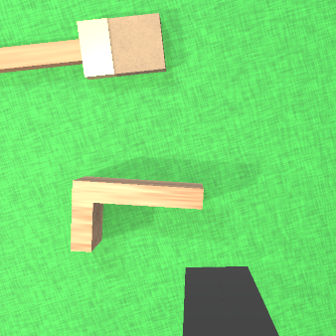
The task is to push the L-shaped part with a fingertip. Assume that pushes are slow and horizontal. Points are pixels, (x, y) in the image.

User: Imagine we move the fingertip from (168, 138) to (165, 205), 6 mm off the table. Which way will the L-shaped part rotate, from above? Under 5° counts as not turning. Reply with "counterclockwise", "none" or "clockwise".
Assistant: clockwise
